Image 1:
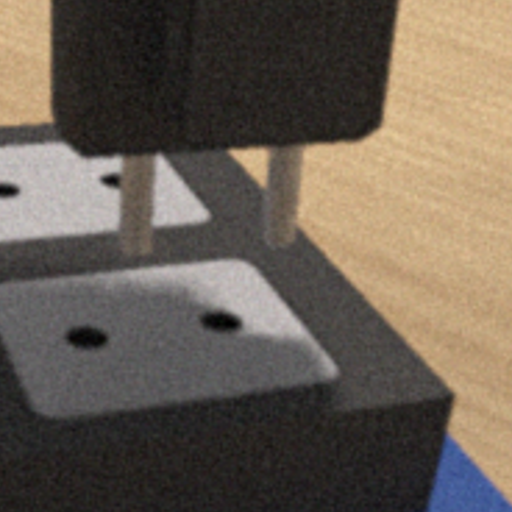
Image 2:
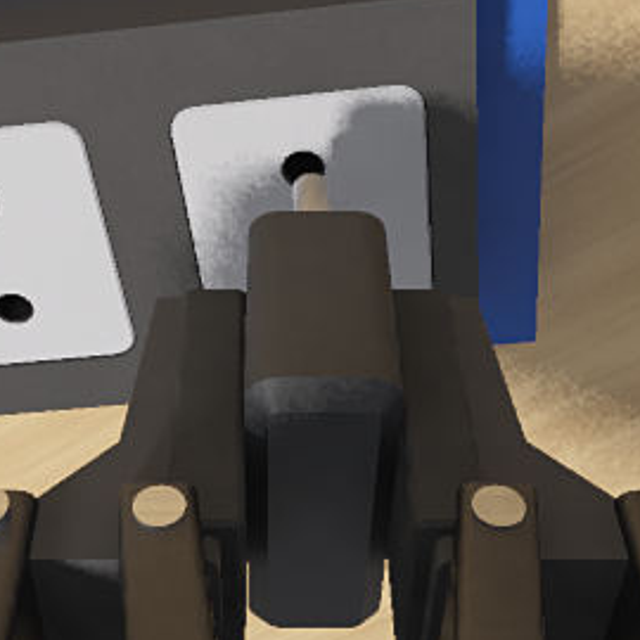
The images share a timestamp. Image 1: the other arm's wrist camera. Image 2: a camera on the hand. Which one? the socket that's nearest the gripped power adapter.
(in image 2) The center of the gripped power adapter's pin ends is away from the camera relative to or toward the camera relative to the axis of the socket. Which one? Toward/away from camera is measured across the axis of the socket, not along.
toward
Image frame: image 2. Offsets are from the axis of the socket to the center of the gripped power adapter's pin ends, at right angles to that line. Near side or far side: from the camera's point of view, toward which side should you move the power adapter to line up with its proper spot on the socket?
Far side
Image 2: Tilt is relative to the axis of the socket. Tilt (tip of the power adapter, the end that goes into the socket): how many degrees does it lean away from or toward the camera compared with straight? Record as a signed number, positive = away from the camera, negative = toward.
-2°
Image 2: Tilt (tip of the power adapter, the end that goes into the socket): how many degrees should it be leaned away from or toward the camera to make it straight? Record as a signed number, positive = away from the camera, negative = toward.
2°
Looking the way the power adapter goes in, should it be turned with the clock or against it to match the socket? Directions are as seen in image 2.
Against it
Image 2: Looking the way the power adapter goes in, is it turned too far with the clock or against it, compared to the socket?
With it
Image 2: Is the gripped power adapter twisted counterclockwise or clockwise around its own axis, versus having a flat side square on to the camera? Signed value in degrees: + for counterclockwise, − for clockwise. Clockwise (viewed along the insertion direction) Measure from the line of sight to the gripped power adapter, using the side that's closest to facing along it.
-3
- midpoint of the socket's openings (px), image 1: [155, 329]
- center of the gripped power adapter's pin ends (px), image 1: [207, 245]
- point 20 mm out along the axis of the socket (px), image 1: [168, 193]
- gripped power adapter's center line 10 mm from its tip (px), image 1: [211, 175]
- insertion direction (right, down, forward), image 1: [-0.07, 0.86, 0.51]
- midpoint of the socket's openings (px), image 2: [310, 226]
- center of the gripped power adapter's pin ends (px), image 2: [309, 246]
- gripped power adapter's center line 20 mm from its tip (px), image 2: [313, 359]
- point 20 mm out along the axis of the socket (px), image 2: [314, 323]
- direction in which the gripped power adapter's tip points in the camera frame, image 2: [0.00, -0.69, 0.72]
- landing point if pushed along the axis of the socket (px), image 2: [306, 190]
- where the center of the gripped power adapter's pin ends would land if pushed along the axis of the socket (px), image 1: [197, 325]
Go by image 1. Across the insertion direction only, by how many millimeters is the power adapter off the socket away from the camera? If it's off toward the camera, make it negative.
+2.3 mm
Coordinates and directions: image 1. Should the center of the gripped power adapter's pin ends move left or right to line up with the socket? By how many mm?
5.5 mm left
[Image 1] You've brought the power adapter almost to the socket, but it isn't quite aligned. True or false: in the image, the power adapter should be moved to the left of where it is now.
True
